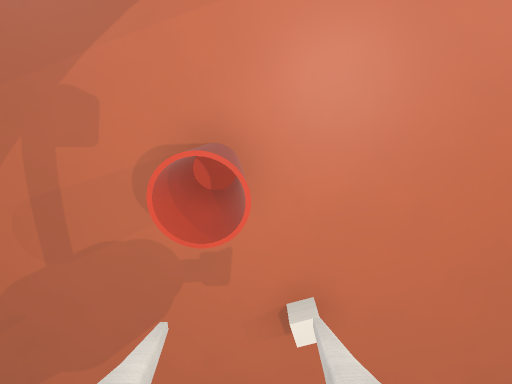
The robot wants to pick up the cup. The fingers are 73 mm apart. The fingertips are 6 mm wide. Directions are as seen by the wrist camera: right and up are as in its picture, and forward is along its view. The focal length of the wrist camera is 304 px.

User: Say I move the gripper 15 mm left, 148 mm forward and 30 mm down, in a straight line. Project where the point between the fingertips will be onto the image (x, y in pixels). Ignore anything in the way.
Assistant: (232, 289)

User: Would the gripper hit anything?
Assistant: No.

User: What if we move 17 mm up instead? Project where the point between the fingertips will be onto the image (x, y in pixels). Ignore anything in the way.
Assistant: (240, 289)

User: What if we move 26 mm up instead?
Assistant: (240, 272)
